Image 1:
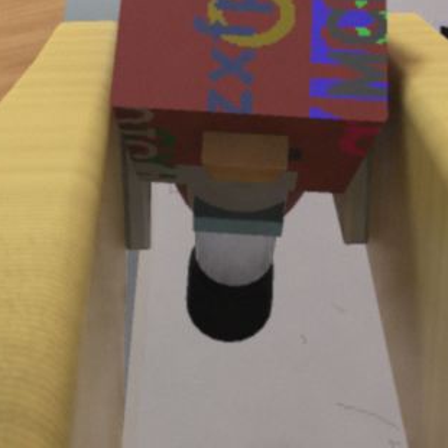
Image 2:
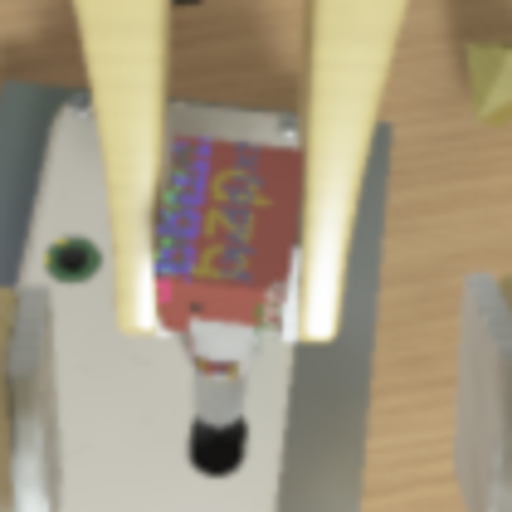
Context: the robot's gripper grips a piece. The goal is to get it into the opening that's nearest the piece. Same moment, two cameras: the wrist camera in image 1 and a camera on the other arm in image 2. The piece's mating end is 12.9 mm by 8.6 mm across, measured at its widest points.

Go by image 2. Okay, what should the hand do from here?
It's lined up and straight, so push it straight in.
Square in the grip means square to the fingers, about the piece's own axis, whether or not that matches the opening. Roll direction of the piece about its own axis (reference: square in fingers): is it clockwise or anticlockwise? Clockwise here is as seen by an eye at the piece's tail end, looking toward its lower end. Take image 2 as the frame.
Clockwise
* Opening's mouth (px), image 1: (230, 283)
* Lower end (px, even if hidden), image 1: (235, 231)
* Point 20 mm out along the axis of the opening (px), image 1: (234, 219)
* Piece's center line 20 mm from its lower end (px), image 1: (241, 151)
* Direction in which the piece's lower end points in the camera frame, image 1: [0.02, 0.48, 0.88]
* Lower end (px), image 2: (219, 393)
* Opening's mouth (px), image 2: (217, 441)
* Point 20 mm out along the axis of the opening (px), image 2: (221, 384)
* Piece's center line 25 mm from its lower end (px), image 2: (224, 314)
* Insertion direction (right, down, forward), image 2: [-0.01, 0.51, 0.86]
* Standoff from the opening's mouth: 16.6 mm
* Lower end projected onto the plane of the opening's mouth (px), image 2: (216, 440)
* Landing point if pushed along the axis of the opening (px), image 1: (231, 283)
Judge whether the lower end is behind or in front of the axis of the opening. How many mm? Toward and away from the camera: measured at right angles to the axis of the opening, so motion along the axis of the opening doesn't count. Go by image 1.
0.0 mm
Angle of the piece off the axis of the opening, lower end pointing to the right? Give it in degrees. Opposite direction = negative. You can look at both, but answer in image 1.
0
